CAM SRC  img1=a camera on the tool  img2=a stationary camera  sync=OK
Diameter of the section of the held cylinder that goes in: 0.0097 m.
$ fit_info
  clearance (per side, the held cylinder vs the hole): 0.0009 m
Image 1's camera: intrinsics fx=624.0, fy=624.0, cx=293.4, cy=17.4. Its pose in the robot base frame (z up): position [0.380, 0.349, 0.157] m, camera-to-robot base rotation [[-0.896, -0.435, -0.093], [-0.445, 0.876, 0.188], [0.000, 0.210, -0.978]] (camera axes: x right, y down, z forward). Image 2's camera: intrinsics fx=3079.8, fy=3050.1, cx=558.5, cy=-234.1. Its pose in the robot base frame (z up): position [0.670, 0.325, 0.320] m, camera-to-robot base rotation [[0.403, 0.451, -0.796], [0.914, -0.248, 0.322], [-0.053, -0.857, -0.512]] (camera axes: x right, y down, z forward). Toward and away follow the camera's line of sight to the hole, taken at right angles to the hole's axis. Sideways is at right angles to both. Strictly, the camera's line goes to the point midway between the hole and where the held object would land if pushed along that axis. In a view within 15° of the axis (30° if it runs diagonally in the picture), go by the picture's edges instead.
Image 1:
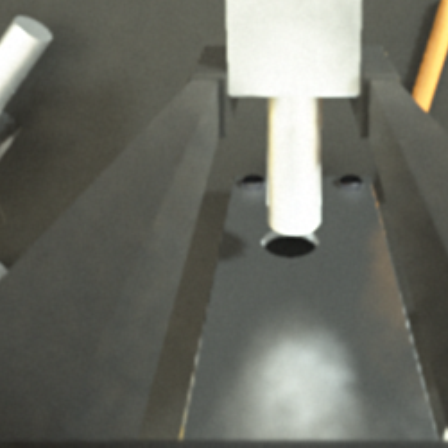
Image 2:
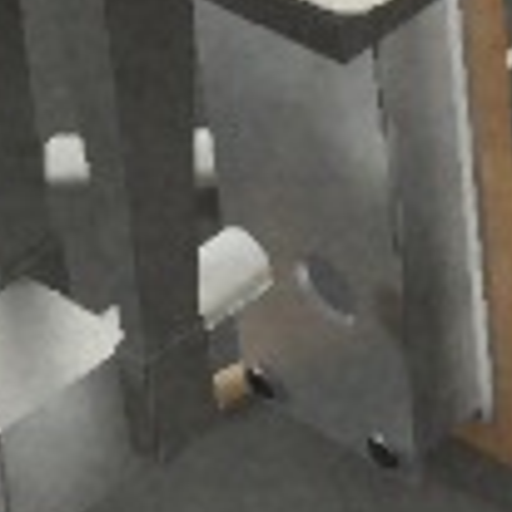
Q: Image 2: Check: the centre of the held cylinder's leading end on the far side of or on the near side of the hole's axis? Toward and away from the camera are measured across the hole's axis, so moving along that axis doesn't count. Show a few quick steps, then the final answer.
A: Image 2: tip at (245, 259), hole at (325, 288)
Image 1: tip at (293, 219), hole at (290, 241)
Let g be the gap along the axis, d the offset away from image 2's camera, and s the offset downward in image 2
s ≈ -9.7 mm
In image 2 it looks 6.2 mm out along the axis: 0.86 g + 0.51 d + 0.01 s = 6.2
In image 1 it looks 0.7 mm across the axis (right is positive): 0.68 d - 0.74 s = 0.7
Solving: g = 13.0 mm, d = -9.5 mm
Final answer: Near side
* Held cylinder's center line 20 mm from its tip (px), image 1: (293, 118)
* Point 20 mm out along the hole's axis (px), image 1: (290, 153)
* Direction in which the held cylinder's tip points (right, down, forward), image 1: [0.00, 0.97, 0.25]
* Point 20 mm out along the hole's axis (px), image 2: (223, 366)
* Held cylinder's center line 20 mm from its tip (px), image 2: (136, 334)
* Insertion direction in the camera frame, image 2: [0.64, -0.42, 0.64]
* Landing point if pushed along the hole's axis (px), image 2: (312, 210)
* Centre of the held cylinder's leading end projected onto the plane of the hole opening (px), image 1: (293, 282)
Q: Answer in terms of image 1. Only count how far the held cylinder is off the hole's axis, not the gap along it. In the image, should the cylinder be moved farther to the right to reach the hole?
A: No
